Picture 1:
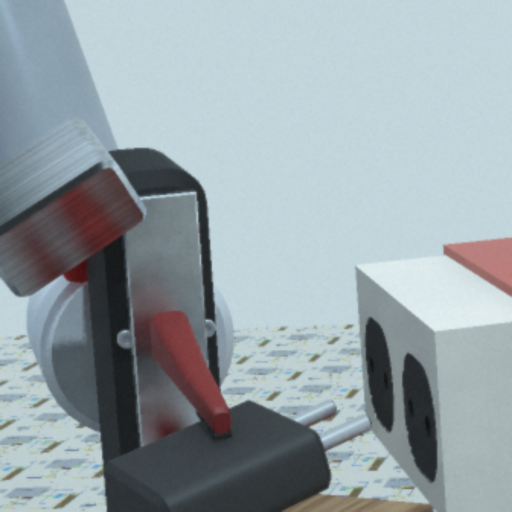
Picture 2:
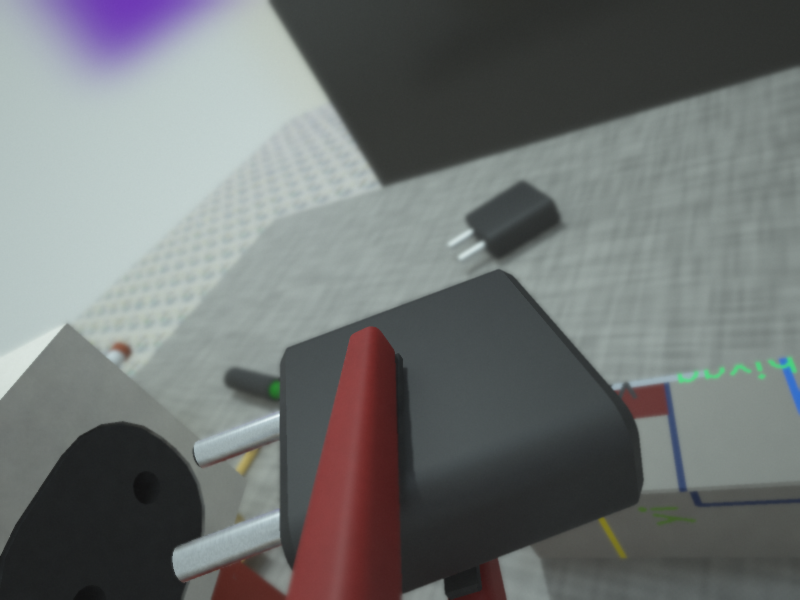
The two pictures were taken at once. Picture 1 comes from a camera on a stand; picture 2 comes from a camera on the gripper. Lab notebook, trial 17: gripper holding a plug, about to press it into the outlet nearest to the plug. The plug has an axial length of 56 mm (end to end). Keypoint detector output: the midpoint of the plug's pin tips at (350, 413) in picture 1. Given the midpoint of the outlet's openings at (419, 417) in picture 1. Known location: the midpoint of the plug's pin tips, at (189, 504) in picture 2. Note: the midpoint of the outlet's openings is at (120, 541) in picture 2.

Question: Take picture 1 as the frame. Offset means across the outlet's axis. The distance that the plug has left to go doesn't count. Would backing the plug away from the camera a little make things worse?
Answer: No
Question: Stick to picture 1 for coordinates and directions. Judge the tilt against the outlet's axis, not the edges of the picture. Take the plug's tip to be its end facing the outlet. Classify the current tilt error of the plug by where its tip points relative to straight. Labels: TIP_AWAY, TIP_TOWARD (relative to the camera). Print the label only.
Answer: TIP_AWAY
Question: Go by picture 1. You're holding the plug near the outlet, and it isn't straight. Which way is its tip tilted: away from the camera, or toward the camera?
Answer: away
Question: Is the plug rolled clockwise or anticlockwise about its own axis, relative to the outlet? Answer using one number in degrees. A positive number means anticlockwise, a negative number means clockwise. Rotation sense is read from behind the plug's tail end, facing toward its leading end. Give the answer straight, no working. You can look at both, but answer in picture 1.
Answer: -2
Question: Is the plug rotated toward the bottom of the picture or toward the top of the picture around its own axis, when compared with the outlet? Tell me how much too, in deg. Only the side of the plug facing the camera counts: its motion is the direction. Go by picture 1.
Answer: 2 deg down
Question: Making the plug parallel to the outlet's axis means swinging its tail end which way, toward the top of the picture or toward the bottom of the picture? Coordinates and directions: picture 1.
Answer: up
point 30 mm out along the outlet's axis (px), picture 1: (299, 434)
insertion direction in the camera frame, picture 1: [0.94, -0.09, 0.34]
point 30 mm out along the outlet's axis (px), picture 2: (277, 492)
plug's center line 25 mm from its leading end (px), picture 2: (357, 441)
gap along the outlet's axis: 17.0 mm
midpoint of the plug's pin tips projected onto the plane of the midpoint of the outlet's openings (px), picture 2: (104, 532)
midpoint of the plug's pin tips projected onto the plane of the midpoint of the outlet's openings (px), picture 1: (418, 404)
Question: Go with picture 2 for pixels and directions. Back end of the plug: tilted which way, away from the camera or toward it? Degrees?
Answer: Away from the camera, 20°
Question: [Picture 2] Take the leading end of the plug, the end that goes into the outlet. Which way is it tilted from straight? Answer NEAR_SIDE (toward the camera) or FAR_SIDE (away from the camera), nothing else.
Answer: NEAR_SIDE
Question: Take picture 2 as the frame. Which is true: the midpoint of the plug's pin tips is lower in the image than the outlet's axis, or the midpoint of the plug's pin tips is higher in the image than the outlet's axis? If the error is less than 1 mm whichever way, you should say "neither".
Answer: higher
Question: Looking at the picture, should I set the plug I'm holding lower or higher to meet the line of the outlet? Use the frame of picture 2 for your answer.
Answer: lower
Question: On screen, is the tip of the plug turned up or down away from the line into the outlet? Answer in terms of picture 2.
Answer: down
